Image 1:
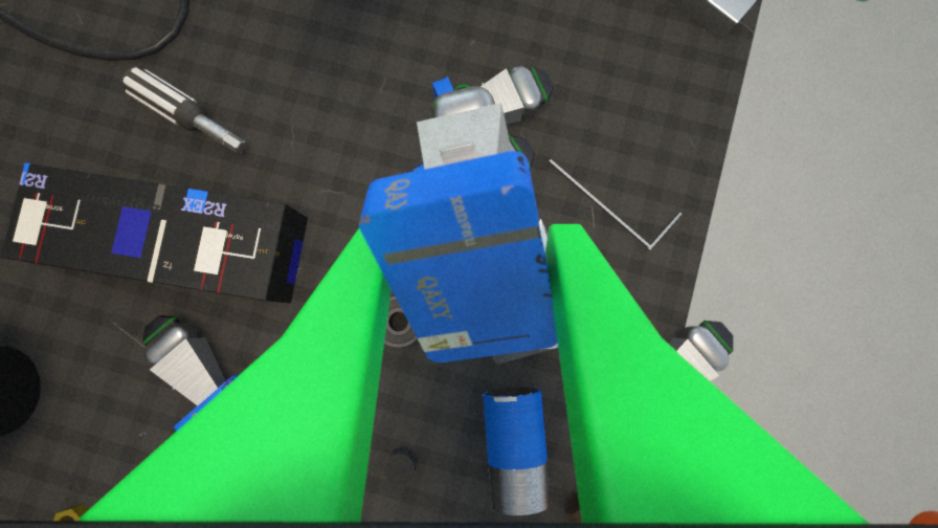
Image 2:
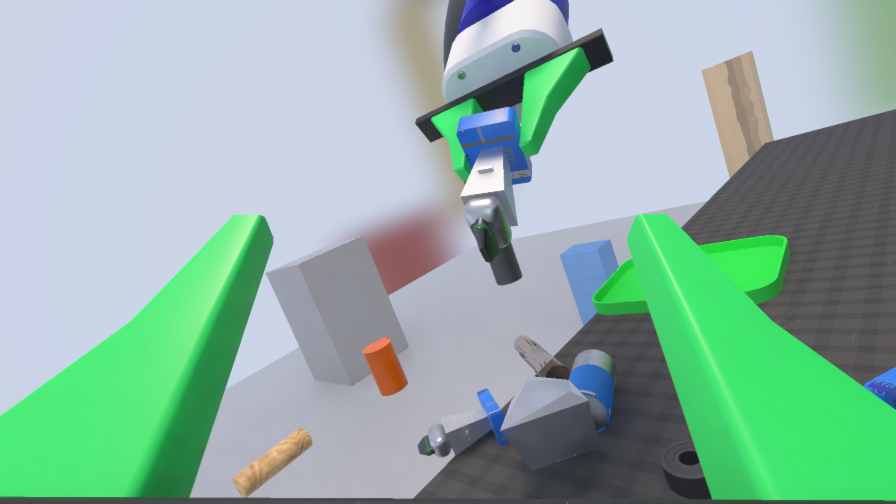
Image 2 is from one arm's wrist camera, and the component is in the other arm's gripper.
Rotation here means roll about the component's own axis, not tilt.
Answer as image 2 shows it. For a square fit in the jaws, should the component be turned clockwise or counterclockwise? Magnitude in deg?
counterclockwise, 14 deg

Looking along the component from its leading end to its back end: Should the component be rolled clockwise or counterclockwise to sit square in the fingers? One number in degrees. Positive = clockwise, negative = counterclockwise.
-14

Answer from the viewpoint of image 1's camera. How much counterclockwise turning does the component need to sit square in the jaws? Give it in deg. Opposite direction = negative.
-14
